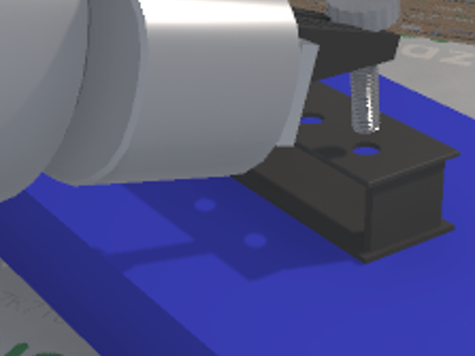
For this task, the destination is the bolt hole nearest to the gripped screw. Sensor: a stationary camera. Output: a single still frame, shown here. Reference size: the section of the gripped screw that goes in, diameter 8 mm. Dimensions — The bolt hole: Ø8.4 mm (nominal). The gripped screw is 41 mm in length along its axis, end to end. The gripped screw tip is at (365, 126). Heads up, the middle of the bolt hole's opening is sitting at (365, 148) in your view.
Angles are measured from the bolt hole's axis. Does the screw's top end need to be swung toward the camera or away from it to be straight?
The top end needs to be swung away from the camera.
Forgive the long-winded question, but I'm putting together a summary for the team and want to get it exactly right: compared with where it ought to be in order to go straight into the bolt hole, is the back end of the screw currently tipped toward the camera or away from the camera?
Toward
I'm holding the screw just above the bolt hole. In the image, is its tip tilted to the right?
Yes
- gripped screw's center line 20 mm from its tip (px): (364, 64)
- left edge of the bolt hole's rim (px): (350, 147)
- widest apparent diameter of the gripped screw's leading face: 27 px
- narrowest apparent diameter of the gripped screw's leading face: 14 px
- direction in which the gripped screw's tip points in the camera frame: [0.13, 0.83, 0.54]
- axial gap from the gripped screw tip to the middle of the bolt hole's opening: 7 mm
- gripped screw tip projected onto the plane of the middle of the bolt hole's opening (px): (365, 148)
